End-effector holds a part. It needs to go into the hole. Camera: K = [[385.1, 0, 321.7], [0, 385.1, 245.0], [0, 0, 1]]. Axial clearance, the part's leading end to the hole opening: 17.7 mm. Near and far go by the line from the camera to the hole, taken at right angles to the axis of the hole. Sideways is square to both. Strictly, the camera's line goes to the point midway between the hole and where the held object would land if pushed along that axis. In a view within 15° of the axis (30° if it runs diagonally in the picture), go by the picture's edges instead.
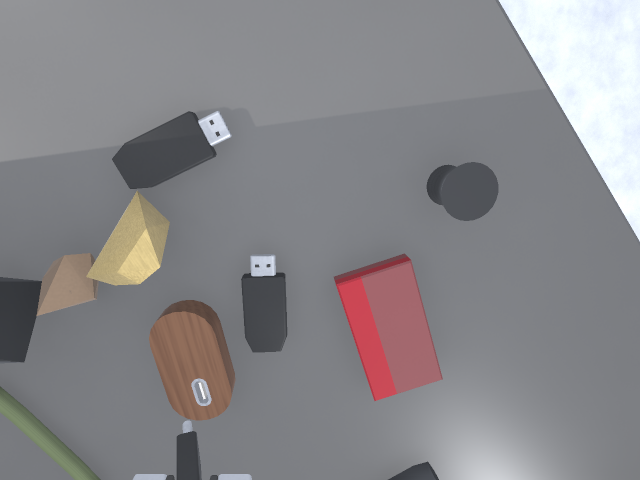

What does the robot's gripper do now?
Tilt the part's tail end 17° left, pivoting on its tip. Roll it 11° counterclockwise, as seen from its tail end. Then slide it straight in.
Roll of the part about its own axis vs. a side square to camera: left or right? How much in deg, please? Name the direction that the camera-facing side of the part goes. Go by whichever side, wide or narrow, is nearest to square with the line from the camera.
4° left
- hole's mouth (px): (201,392)
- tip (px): (188,430)
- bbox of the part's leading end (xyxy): [182, 419, 193, 440]
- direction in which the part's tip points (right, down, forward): [-0.33, -0.37, 0.87]
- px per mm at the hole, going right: 3.0
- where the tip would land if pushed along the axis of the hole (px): (201,392)
